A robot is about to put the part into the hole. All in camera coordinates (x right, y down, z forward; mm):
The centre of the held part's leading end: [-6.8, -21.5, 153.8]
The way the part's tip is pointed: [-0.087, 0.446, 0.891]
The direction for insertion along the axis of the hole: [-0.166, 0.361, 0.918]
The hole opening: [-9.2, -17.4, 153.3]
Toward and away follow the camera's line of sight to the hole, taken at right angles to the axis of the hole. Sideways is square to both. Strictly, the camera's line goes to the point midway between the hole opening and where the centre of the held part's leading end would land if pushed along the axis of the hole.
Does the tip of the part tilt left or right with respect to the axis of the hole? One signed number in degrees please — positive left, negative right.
-5
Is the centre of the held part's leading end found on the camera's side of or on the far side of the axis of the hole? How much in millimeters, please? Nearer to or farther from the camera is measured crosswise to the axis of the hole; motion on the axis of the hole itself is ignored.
4.3 mm to the far side
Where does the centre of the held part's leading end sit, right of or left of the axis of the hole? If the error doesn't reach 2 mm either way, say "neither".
neither
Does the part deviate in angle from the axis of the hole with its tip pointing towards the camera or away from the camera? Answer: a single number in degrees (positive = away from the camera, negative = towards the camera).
-4
